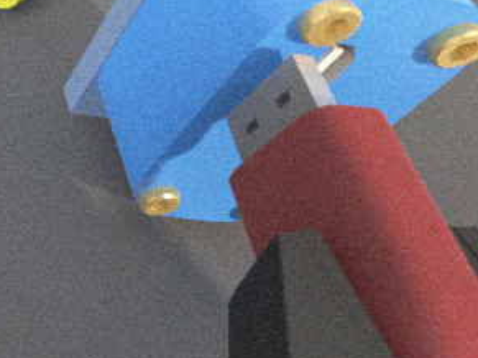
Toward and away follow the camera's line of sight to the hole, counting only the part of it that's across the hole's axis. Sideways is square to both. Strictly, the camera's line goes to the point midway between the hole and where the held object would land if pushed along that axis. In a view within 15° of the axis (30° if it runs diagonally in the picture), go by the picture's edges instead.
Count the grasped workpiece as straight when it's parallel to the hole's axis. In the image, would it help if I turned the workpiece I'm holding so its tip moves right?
No
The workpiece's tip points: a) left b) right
b
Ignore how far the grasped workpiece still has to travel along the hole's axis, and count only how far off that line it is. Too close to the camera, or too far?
Too close.
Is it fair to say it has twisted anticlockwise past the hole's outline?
Yes
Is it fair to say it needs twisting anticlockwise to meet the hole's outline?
No
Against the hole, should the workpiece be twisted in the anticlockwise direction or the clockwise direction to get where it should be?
clockwise
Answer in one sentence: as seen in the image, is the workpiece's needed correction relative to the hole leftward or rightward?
Its needed correction is rightward.
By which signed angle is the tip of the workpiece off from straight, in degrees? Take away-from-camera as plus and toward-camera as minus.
-4°
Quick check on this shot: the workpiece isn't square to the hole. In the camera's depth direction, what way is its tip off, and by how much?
Toward the camera, 4°
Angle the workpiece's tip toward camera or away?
away
